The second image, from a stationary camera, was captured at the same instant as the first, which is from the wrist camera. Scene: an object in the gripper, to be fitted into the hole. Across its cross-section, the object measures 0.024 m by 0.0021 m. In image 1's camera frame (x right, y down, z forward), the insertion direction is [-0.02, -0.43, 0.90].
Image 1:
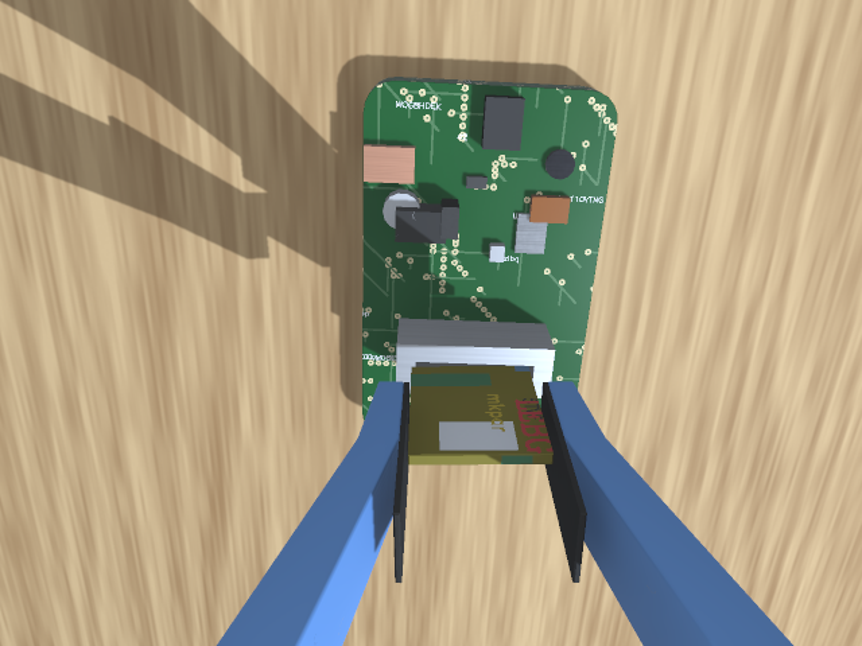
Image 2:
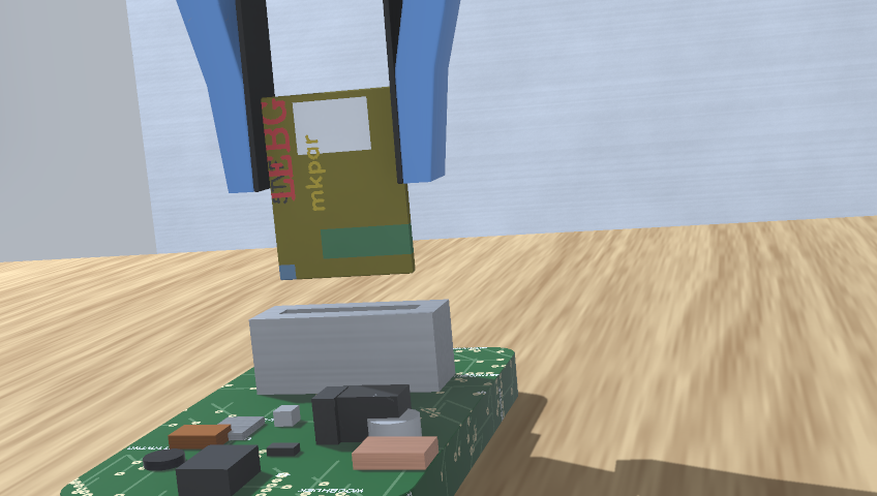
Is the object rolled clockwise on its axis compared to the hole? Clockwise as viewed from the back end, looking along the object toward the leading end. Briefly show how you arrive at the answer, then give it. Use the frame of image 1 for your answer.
Across its leading end, its midline runs from (411, 370) to (528, 369)
Matched to the hole, that would run from (411, 368) to (527, 372)
So it's rolled about 3° counterclockwise
Answer: No
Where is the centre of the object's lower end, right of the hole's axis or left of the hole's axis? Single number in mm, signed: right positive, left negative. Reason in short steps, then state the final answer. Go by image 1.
Leading end at (469, 370), hole at (474, 371)
Gap along the axis ≈ 6.7 mm
Pushed straight in, it lands at (468, 355)
Its miss has a component of 4.3 px left
Scale that way ≈ 4.65 px/mm
Offset = 4.3 / 4.65 = 0.9 mm
Answer: -0.9
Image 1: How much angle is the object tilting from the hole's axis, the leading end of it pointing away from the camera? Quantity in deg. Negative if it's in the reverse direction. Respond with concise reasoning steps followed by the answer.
If it were straight, the object would be seen about 28° from end-on
It's seen about 28° from end-on
Its back end leans 28 - 28 = 0°
Answer: 0
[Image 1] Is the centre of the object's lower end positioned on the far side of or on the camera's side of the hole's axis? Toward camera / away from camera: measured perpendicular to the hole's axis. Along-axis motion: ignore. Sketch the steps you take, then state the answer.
Image 1: leading end at (469, 370), hole at (474, 371)
Image 2: leading end at (347, 276), hole at (349, 309)
Let g be the gap along the axis, d the offset away from image 1's camera, and s the offset to the right in image 1
s ≈ -0.9 mm
In image 1 it looks -0.4 mm out along the axis: 0.47 g + 0.88 d + 0.01 s = -0.4
In image 2 it looks 5.8 mm out along the axis: 0.98 g + 0.18 d + 0.03 s = 5.8
Solving: g = 6.7 mm, d = -4.0 mm
Answer: Camera's side
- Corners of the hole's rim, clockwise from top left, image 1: (415, 361), (534, 366), (532, 381), (414, 377)
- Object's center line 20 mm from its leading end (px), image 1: (476, 421)
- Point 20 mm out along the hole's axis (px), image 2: (338, 198)
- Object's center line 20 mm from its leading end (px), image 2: (336, 161)
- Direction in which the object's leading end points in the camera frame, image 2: [0.09, 0.99, 0.14]
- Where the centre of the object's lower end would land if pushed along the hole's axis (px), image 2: (351, 313)
